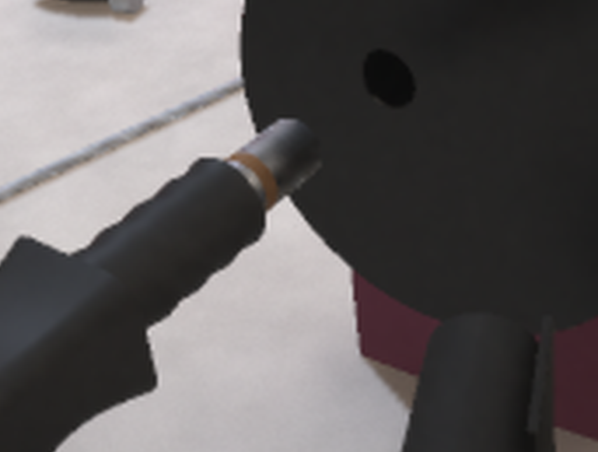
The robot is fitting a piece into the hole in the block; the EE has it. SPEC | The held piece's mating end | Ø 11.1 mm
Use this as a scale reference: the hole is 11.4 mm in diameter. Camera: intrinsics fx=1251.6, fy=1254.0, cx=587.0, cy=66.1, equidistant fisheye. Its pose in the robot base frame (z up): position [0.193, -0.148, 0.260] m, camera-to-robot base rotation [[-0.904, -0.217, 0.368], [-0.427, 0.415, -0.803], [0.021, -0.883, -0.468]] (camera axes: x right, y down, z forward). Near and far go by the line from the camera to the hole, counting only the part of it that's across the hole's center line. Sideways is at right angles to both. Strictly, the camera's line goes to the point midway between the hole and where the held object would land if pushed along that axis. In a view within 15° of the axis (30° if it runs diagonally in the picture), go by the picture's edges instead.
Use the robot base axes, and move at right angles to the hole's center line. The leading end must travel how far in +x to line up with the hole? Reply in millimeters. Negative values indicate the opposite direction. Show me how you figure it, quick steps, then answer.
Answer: Move down in the image ≈ 0.6 mm, along [-0.68, 0.00, -0.73]
Move away from the camera ≈ -4.4 mm, along [0.73, 0.00, -0.68]
x: 0.6 × -0.68 + -4.4 × 0.73 = -3.6 mm
=> -3.6

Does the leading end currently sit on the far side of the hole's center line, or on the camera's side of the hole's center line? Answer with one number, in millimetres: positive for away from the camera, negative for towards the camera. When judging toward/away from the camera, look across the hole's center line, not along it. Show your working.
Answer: Leading end at (297, 145), hole at (387, 79)
Gap along the axis ≈ 23.5 mm
Pushed straight in, it lands at (372, 87)
Its miss has a component of 16.8 px away from the camera
Scale that way ≈ 3.84 px/mm
Offset = 16.8 / 3.84 = 4.4 mm
=> 4.4

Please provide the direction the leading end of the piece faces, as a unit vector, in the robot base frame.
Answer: [0.00, -1.00, 0.00]

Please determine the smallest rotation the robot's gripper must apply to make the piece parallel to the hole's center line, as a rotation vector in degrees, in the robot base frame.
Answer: [0, 0, 0]

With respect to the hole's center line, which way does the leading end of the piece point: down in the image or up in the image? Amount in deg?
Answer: 0 deg

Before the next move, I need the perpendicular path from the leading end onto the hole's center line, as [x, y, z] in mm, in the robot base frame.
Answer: [-3.6, 0.0, 2.6]
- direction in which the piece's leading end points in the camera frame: [0.43, -0.41, 0.80]
